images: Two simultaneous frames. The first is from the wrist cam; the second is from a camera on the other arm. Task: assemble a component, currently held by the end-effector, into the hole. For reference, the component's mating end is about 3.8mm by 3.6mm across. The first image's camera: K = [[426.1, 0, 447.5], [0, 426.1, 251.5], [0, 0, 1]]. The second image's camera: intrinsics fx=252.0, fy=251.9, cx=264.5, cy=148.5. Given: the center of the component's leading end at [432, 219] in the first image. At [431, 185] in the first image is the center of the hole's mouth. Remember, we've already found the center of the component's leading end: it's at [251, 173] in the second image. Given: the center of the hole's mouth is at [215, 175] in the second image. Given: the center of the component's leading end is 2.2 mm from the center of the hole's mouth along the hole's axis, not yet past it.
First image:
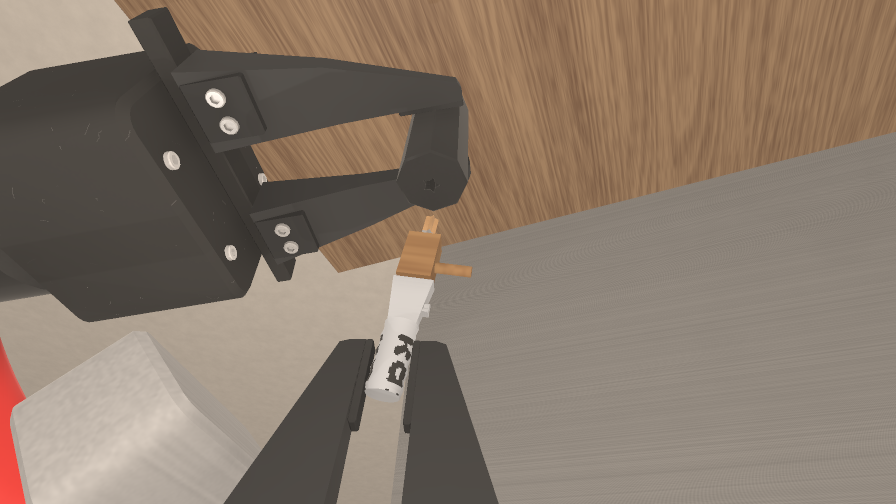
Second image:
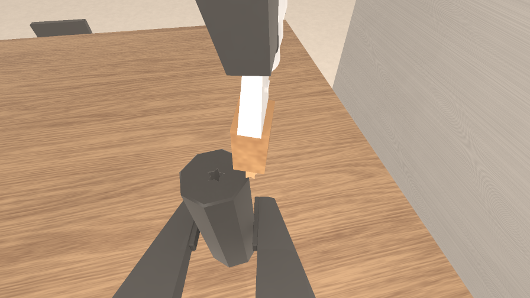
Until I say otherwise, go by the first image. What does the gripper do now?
Swing the component's tail end 7 degrees right and 7 degrees to the near side, pivoting on its tip. Shift the component 1.5 mm left and 10.2 mm to the near side. Then push it straight in.
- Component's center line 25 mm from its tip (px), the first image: [413, 285]
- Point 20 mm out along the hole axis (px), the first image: [425, 229]
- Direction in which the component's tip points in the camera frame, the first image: [0.17, -0.73, 0.66]
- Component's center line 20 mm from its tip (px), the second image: [253, 128]
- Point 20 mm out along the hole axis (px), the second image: [199, 122]
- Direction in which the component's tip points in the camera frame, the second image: [-0.07, 0.55, 0.84]
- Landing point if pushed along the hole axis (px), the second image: [251, 178]
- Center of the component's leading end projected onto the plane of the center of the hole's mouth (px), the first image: [432, 214]
